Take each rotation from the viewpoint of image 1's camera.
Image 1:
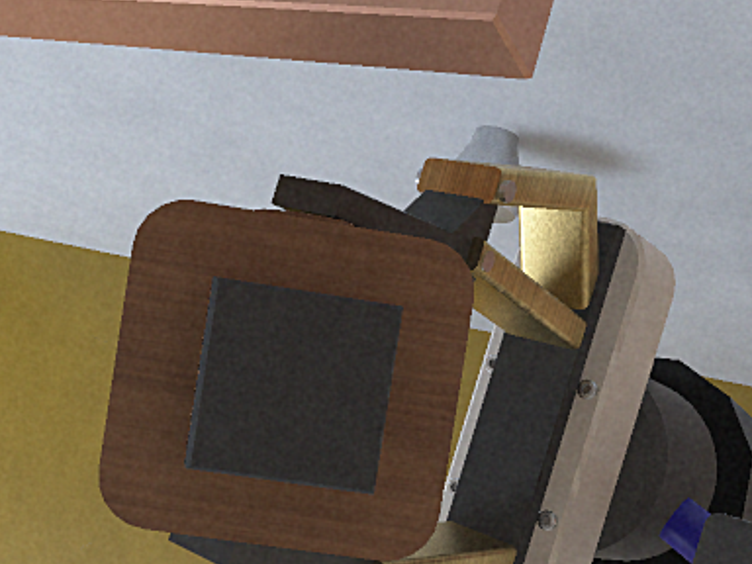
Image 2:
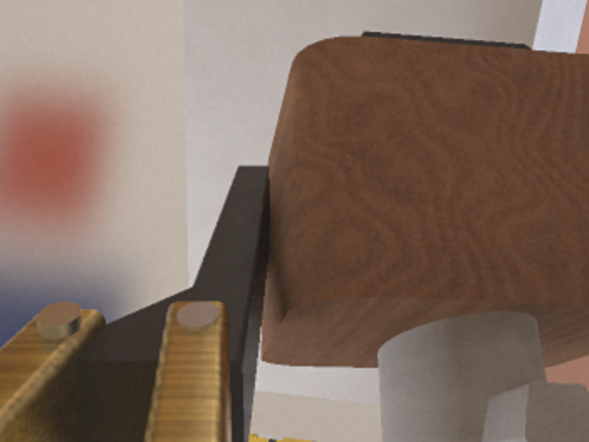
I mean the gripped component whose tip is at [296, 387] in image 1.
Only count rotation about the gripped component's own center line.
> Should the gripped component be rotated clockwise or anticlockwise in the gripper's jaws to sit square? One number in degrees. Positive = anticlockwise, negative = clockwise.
-8
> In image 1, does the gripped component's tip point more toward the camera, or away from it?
Toward
